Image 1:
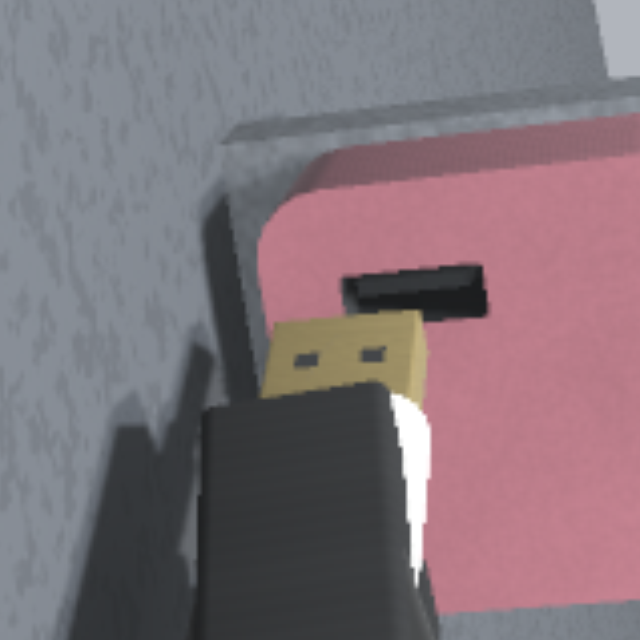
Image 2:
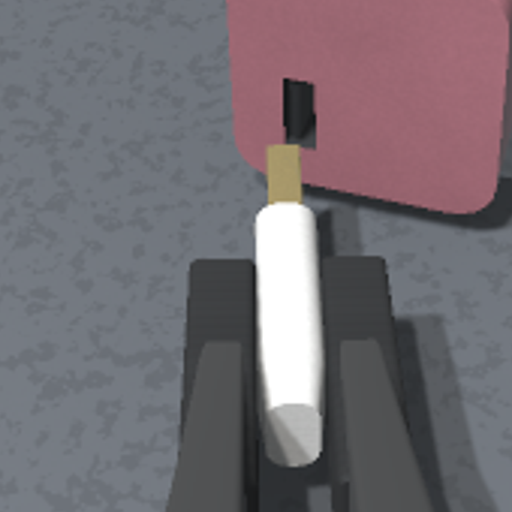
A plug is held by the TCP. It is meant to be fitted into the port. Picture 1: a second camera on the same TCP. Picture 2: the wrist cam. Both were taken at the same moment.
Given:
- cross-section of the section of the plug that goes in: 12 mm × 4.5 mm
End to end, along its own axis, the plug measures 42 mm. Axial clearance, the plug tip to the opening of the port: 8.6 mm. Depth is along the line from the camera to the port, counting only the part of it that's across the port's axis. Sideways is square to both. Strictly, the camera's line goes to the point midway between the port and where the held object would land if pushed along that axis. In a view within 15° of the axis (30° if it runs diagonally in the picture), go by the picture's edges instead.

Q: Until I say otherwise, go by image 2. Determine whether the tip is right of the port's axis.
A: Yes
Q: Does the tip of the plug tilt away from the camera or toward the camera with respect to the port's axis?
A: Away
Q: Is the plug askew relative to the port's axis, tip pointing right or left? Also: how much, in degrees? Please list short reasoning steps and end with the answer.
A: Tip at [283, 176]
30 mm back along its center line: [289, 349]
If it were straight, that would be at [208, 341]
The difference has a component of 77.0 px right
At about 8.41 px/mm, that's 77.0 / 8.41 = 9.2 mm
Its tail end leans asin(9.2 / 30) = 18° that way, so its tip points left
Final answer: Left, 18°
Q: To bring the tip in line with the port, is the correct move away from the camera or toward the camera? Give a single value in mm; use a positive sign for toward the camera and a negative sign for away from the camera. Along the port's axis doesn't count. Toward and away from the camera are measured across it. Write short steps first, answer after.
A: Image 2: tip at [283, 176], port at [299, 114]
Image 1: tip at [351, 336], port at [413, 296]
Let g be the gap along the axis, d the offset away from image 2's camera, and s the offset to the right in image 2
s ≈ 1.6 mm
In image 2 it looks 8.7 mm out along the axis: 0.68 g + 0.73 d = 8.7
In image 1 it looks -3.5 mm across the axis (right is positive): -0.99 d + 0.17 s = -3.5
Solving: g = 8.7 mm, d = 3.8 mm
Final answer: +3.8
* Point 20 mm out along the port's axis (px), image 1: [382, 376]
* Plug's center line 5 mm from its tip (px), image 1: [345, 375]
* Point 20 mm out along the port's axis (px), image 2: [254, 210]
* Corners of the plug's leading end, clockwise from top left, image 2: [266, 144], [299, 143], [299, 208], [267, 209]
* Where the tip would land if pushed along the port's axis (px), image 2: [301, 137]
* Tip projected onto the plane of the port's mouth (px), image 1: [365, 304]
